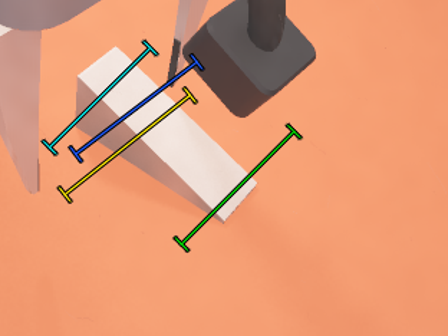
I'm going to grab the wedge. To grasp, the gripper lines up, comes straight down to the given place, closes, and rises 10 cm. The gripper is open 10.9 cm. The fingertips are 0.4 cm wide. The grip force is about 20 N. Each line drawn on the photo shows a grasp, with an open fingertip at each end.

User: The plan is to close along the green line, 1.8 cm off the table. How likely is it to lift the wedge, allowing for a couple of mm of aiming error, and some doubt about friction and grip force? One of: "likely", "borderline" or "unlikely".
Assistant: unlikely
